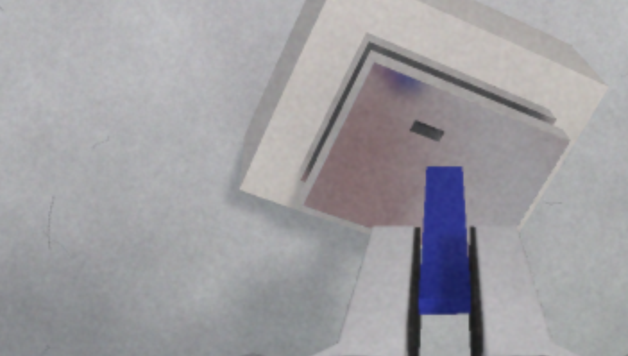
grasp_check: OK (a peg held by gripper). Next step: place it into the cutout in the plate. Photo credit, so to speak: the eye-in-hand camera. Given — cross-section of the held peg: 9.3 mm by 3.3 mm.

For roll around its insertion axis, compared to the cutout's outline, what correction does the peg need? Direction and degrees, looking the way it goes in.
Clockwise 27°
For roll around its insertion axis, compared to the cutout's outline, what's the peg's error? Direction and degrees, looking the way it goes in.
Counterclockwise 27°
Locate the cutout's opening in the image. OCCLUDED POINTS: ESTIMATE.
(427,131)
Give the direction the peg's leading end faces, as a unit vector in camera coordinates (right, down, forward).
[0.00, -0.27, 0.96]
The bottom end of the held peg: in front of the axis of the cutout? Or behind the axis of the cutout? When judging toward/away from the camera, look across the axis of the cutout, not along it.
in front
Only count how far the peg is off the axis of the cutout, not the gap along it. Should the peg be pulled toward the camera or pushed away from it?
pushed
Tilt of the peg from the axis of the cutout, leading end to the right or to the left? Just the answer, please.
right
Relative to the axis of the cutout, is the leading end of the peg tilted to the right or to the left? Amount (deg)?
right, 7°
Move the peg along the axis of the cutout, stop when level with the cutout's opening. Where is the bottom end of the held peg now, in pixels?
(427,125)
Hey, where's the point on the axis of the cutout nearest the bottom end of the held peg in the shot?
(444,178)
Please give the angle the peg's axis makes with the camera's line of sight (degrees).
21°
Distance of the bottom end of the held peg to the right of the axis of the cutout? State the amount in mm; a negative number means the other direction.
+0.6
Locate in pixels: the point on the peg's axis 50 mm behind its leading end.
(444,263)
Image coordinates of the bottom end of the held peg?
(444,172)
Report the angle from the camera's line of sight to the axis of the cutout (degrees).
29°
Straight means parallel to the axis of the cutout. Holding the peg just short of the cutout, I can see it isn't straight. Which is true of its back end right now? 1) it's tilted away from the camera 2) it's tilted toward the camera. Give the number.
2
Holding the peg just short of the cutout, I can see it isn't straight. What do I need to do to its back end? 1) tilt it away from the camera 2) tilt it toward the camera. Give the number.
1
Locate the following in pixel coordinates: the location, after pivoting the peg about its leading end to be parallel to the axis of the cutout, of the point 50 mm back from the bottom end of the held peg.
(488,292)
